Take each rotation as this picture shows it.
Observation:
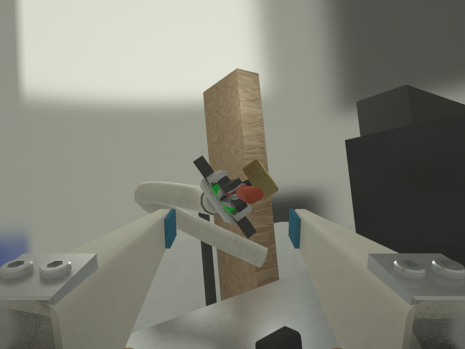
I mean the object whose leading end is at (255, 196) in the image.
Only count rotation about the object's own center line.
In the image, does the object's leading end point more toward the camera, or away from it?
toward
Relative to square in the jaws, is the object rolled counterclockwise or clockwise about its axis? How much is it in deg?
clockwise, 6°
